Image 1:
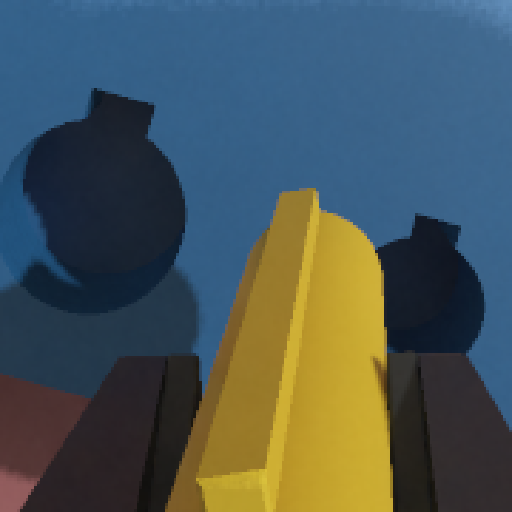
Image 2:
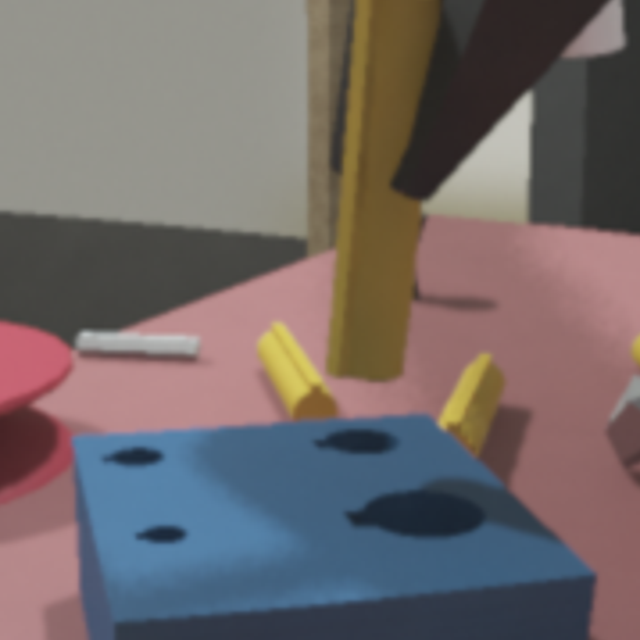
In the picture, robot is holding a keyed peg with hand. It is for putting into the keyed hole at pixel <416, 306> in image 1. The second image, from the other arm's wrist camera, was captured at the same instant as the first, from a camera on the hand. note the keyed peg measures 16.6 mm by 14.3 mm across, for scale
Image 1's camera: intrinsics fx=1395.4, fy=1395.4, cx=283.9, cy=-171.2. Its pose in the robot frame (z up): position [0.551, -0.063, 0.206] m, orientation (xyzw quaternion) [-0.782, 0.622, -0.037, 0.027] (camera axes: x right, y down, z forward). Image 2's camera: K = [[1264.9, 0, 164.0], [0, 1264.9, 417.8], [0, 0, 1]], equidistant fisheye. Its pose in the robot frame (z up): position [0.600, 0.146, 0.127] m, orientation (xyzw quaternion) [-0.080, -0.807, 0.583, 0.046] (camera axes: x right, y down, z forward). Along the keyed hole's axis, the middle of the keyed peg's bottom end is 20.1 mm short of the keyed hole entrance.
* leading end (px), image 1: (313,279)
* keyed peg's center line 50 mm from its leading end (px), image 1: (286,478)
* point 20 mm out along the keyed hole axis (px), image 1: (439,354)
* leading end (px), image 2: (367,370)
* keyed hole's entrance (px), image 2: (362,441)
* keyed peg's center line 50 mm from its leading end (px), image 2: (392,114)
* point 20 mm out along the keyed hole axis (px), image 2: (365,349)
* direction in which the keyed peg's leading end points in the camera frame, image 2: [-0.05, 0.93, 0.37]
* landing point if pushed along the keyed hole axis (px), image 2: (364,466)
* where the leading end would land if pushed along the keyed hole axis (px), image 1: (306,240)

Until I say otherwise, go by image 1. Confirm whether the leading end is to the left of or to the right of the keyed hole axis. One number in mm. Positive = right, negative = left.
-13.0

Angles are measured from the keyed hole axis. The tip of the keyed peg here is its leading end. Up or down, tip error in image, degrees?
Up 2°

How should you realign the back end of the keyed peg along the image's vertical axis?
Tilt it up

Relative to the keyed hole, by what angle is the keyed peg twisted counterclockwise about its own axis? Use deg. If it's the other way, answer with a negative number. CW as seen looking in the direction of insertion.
25

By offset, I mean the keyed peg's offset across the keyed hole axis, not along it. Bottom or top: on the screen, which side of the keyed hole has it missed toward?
top

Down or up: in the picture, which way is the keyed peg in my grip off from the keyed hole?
up

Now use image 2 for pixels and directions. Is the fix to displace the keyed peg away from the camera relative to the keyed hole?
Yes
